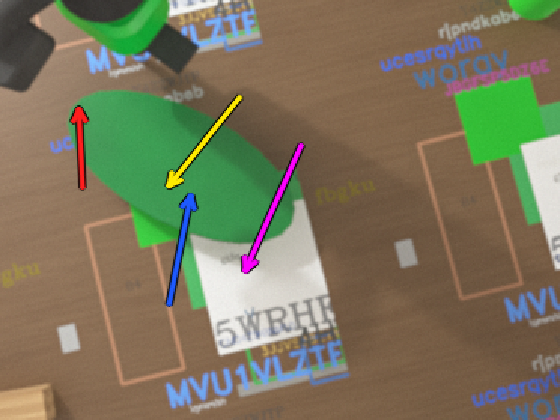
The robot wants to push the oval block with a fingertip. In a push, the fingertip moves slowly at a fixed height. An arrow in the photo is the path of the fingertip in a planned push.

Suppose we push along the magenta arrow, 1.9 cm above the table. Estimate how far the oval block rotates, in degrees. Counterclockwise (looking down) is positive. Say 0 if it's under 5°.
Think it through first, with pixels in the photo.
The push goes from (301, 145) to (245, 270).
In the photo, it goes mostly down.
The center of mass is at (181, 168).
The push's line passes right of the center of mass.
Pushing down, right of the center of mass, turns it clockwise.
Answer: -31
